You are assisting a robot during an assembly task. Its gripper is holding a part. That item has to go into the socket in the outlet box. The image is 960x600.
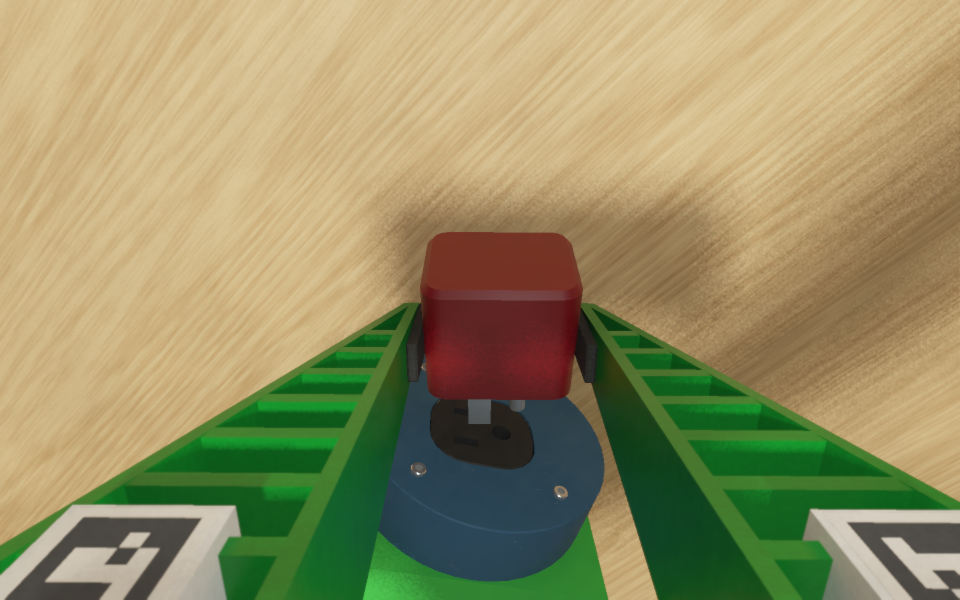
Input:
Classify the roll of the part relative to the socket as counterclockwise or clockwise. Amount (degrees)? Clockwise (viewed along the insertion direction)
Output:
2° clockwise

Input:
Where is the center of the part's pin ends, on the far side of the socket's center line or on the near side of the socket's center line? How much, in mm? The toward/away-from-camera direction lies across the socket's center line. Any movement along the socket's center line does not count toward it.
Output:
1.8 mm to the far side

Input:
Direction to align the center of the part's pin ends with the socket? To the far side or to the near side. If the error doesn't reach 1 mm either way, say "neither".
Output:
near side

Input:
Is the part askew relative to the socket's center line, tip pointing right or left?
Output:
right

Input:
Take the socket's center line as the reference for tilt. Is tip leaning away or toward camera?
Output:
away

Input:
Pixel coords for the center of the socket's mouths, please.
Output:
(482, 429)

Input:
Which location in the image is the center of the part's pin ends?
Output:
(496, 406)

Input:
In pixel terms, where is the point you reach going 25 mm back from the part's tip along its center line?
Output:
(498, 341)

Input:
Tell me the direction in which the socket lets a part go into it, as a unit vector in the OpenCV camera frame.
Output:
[-0.26, 0.85, 0.46]

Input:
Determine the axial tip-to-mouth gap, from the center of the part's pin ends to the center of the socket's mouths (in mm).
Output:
8.5

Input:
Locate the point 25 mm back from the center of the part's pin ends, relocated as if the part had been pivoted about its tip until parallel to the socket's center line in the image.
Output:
(521, 338)

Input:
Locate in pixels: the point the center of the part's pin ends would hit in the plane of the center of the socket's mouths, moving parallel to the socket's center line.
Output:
(489, 427)

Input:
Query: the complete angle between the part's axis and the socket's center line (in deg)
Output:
16
